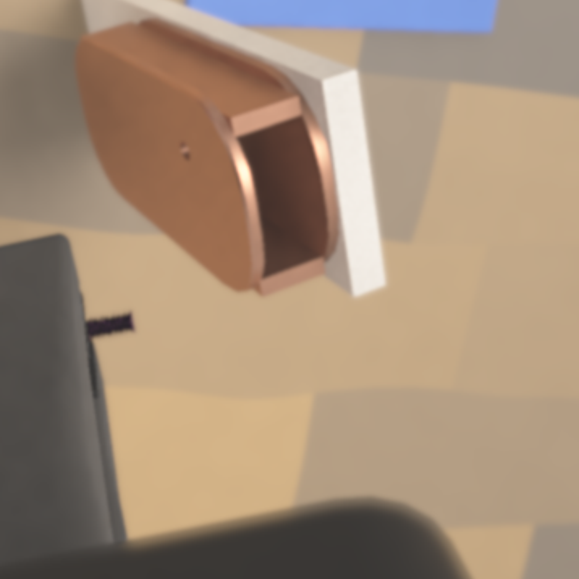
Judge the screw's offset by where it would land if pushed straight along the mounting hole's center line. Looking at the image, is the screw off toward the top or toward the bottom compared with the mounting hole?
It's off toward the bottom of the image.

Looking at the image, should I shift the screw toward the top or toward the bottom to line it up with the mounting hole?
Shift it toward the top of the image.

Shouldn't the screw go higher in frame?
Yes

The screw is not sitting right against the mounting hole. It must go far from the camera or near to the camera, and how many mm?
Far from the camera, by 33 mm.

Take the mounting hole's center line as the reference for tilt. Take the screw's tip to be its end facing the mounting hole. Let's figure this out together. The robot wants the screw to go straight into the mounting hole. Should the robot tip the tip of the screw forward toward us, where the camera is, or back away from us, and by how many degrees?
Back away from us, 16 degrees.

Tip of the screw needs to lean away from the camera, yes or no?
Yes

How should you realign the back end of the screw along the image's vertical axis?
Tilt it down
